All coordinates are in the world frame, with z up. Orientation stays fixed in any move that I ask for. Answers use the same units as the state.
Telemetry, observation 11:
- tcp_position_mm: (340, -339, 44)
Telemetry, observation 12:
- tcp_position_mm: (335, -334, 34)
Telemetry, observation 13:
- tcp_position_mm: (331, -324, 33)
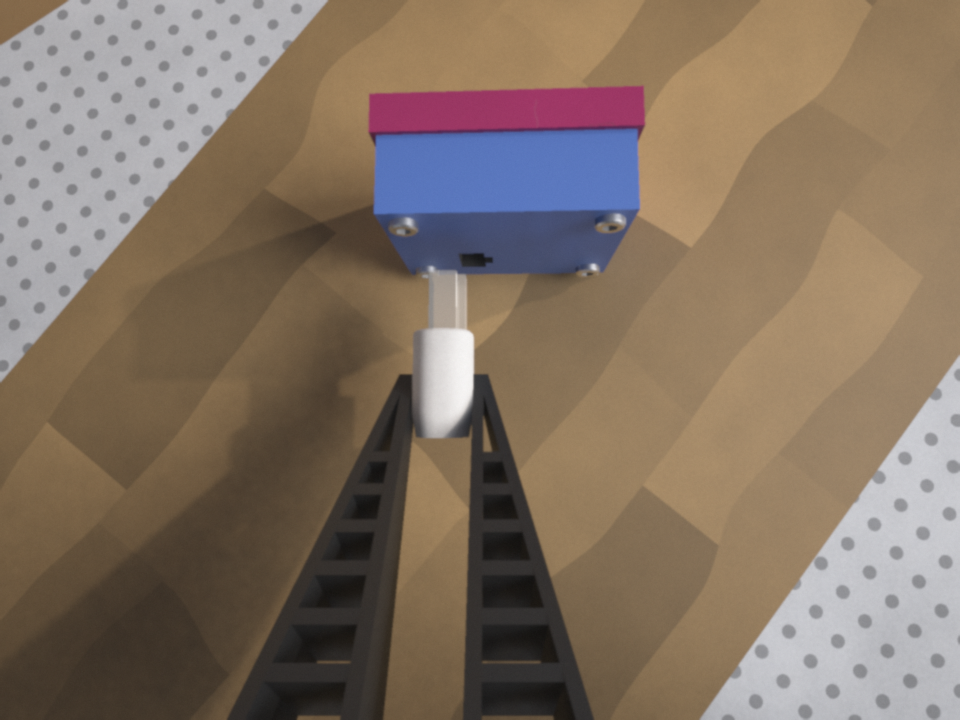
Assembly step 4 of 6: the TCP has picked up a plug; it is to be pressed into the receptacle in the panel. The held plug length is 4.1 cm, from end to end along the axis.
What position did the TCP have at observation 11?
(340, -339, 44)
